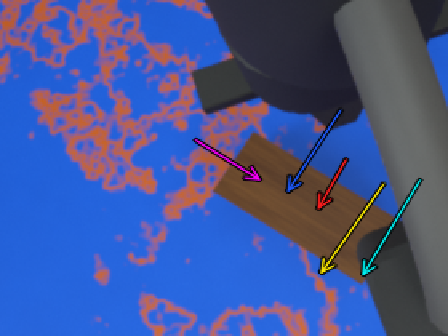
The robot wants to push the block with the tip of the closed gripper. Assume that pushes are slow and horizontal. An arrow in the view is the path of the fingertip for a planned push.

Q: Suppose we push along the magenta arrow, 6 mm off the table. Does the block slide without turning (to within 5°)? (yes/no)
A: yes
